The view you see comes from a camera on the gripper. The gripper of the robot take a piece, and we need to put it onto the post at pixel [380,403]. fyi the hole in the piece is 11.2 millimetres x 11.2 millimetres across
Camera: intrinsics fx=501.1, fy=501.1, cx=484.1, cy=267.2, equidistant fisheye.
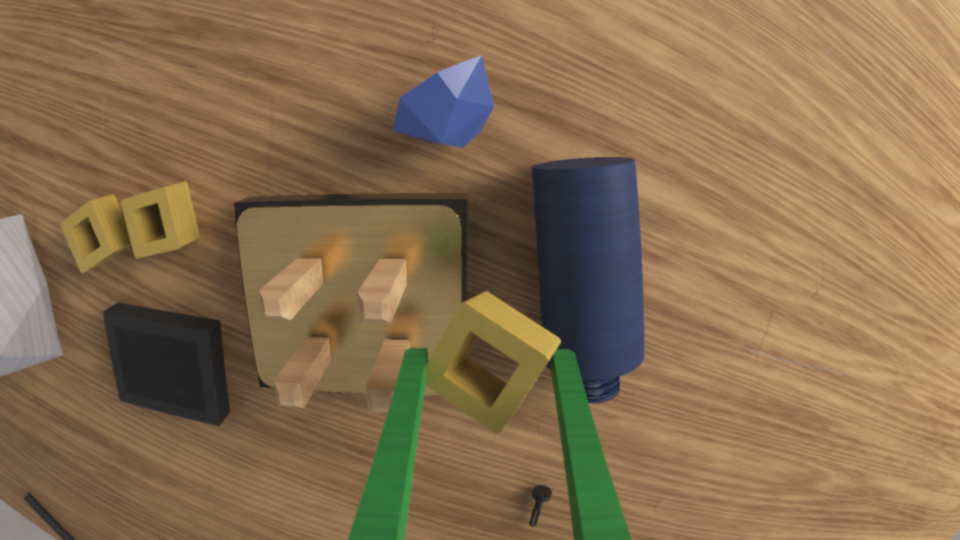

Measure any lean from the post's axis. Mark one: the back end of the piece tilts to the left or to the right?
left
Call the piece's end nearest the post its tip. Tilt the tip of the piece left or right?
Left
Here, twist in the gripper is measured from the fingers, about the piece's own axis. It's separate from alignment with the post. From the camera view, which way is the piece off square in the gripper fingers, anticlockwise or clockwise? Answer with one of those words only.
clockwise
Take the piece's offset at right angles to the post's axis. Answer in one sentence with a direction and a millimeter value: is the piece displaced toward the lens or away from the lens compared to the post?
It is displaced 20.2 mm toward the lens.
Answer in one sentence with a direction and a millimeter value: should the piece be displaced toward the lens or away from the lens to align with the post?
It should be displaced 20.2 mm away from the lens.
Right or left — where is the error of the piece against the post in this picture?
Right
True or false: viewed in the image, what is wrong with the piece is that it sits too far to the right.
True
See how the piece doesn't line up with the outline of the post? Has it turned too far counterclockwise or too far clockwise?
clockwise
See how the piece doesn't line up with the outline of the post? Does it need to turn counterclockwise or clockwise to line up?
counterclockwise
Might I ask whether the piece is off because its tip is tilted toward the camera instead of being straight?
No
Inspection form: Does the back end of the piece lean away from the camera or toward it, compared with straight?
The back end leans 6.2° toward the camera.
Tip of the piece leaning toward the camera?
No
